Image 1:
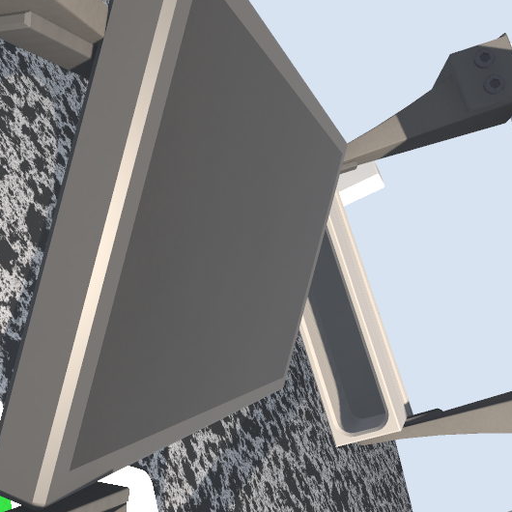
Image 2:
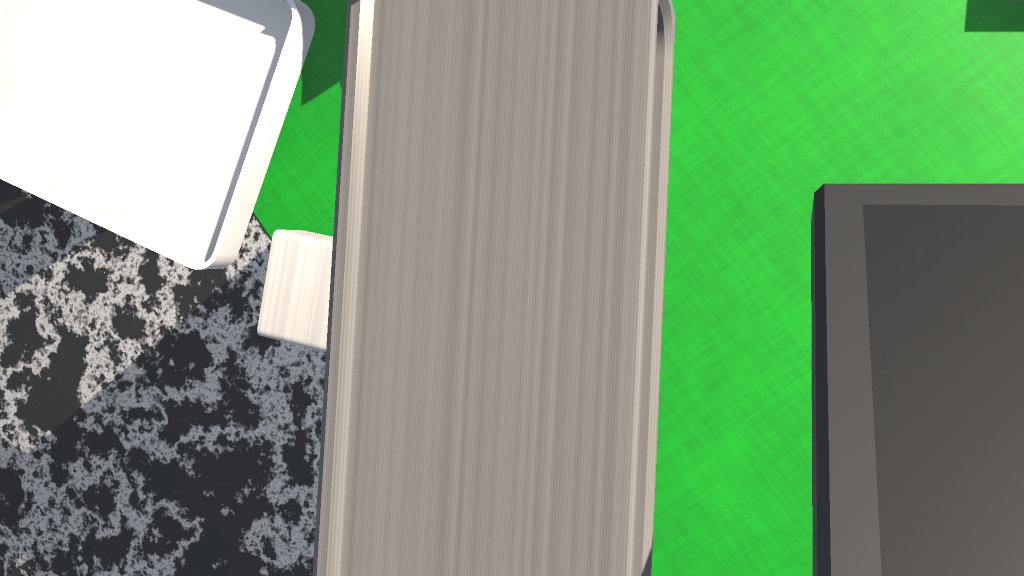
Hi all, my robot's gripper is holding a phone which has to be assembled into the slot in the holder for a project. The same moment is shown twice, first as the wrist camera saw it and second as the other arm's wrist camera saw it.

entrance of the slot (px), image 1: (323, 302)
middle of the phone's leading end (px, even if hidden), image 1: (301, 262)
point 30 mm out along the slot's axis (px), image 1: (303, 303)
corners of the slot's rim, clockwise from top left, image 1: (262, 190), (306, 174), (389, 424), (341, 436)
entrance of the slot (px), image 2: (653, 331)
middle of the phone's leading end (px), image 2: (814, 447)
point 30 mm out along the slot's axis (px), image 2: (974, 348)
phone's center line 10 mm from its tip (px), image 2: (926, 457)
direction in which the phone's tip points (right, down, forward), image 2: [-0.96, -0.04, 0.29]
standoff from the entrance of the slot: 16.1 mm
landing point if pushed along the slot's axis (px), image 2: (648, 433)
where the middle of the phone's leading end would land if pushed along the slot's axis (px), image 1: (312, 265)
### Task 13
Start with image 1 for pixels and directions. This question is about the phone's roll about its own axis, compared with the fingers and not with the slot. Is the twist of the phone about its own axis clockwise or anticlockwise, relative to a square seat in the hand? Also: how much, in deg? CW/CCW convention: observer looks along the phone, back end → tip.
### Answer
12° clockwise
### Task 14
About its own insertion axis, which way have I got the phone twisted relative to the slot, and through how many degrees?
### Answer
Clockwise, through 33 degrees.
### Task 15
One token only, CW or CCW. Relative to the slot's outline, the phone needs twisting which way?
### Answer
CCW
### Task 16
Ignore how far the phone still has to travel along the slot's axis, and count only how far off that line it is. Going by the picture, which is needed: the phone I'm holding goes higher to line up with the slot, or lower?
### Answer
lower
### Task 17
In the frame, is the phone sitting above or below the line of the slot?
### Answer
Above
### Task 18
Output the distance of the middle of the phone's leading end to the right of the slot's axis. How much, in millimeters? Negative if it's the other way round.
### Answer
-2.9
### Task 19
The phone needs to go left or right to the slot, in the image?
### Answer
Right
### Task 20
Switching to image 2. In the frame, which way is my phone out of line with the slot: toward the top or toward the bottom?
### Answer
bottom
